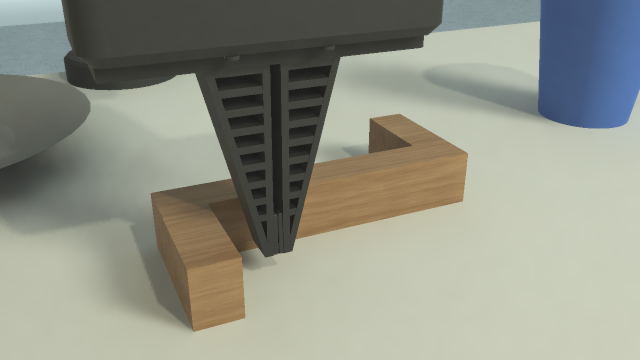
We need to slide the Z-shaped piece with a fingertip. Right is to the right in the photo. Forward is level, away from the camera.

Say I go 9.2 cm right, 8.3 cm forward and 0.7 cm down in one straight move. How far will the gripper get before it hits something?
About 3.6 cm
